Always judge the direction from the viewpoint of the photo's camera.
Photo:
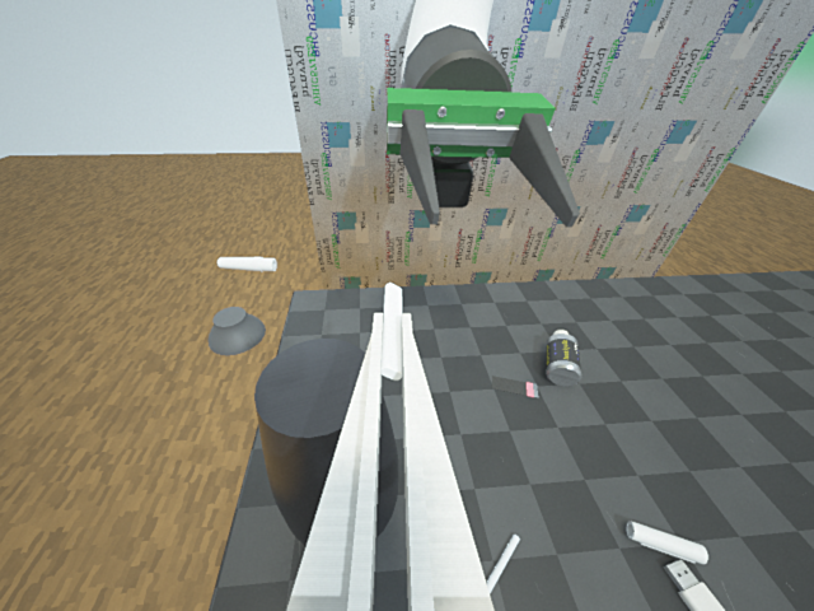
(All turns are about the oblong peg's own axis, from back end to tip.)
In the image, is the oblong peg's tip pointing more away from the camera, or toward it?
away

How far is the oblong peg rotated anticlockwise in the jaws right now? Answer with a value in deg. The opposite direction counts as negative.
-31

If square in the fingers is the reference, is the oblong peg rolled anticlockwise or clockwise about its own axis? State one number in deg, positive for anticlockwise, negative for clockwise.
-31
